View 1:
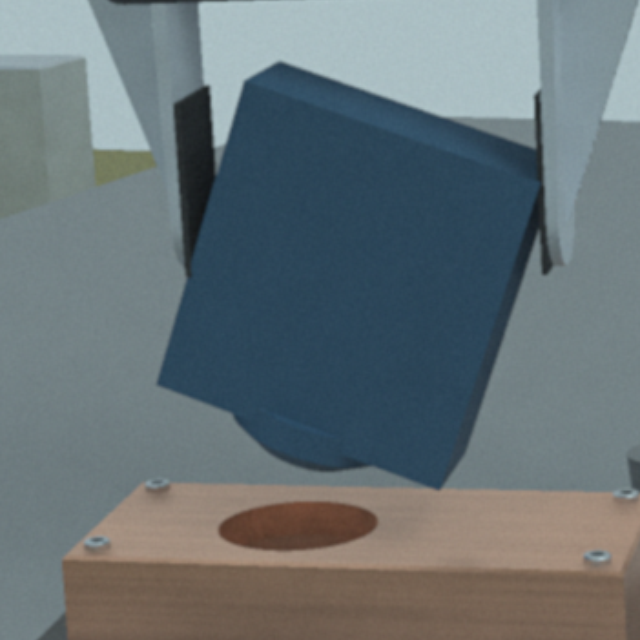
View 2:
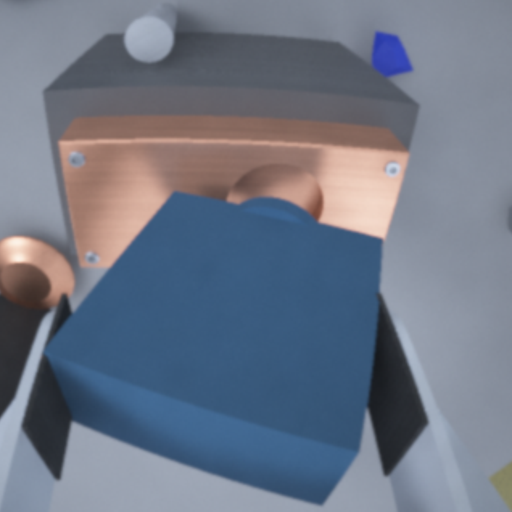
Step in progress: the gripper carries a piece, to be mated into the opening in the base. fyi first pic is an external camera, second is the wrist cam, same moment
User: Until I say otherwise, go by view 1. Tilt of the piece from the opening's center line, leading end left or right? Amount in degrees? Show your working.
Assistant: Leading end at [302, 451]
50 mm back along its center line: [375, 214]
If it were straight, that would be at [287, 199]
The difference has a component of 87.2 px right
At about 5.26 px/mm, that's 87.2 / 5.26 = 16.6 mm
Its back end leans asin(16.6 / 50) = 19° that way, so its leading end points left
Answer: 19° left
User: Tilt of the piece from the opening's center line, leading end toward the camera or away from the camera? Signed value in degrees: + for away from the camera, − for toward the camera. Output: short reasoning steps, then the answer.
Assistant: If it were straight, the piece would be seen about 74° from end-on
It's seen about 69° from end-on
Its back end leans 74 - 69 = 5° toward the camera, so its leading end points away from the camera
Answer: 5
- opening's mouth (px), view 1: [298, 525]
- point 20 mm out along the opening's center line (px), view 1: [291, 426]
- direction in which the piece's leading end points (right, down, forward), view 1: [-0.27, 0.92, 0.28]
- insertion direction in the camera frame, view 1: [0.06, 0.98, 0.19]
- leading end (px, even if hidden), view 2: [276, 236]
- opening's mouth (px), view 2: [275, 207]
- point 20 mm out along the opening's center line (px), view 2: [284, 245]
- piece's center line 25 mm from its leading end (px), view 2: [253, 290]
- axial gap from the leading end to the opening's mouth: 14.8 mm
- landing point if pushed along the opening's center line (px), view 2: [270, 209]
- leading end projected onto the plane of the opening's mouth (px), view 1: [307, 524]
